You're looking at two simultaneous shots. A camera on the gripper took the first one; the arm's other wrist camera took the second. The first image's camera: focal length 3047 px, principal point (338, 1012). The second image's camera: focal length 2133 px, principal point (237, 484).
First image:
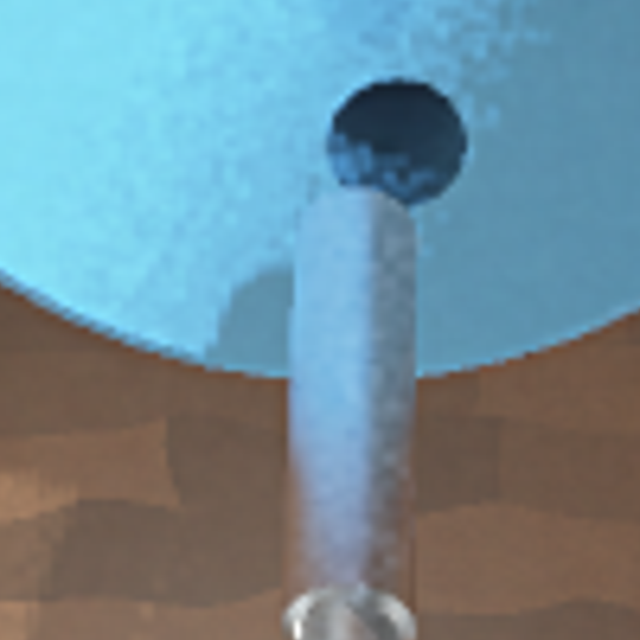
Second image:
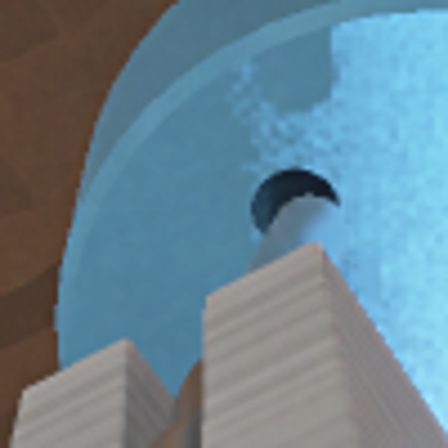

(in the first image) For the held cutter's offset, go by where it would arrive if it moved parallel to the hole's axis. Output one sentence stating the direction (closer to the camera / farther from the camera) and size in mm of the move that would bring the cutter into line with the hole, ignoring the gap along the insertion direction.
Move it 0.9 mm closer to the camera.

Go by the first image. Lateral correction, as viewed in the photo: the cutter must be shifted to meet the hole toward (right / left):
Right

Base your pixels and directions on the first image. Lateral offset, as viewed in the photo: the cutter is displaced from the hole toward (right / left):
Left

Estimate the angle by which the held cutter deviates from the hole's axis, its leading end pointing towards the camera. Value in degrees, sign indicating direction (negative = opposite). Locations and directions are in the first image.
14.1

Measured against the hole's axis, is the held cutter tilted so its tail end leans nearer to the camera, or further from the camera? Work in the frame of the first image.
further

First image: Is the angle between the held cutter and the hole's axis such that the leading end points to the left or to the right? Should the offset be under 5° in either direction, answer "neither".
neither
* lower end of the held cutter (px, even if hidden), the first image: (356, 228)
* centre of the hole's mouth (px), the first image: (396, 144)
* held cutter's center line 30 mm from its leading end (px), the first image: (348, 584)
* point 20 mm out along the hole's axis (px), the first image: (400, 294)
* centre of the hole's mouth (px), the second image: (295, 209)
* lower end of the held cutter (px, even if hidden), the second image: (311, 232)
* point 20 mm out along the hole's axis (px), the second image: (292, 302)
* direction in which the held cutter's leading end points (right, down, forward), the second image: [0.15, -0.35, 0.93]
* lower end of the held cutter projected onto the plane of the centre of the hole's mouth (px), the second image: (312, 189)
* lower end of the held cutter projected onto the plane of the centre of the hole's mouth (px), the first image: (356, 159)

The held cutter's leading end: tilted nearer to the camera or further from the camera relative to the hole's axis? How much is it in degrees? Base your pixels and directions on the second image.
Can't tell exactly from this view: somewhere between 6.0° nearer and 23.0° further. A closer look or another angle would help.
